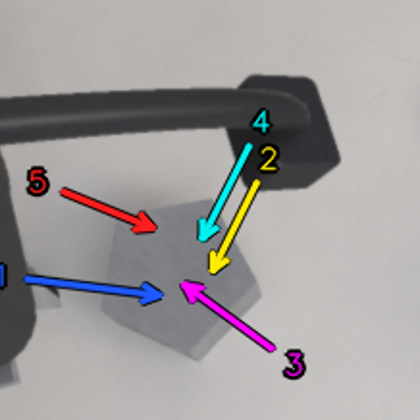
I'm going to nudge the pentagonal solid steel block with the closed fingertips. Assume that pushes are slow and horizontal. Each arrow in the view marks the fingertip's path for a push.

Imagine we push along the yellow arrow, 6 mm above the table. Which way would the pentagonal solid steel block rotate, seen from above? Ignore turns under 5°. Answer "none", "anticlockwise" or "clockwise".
clockwise
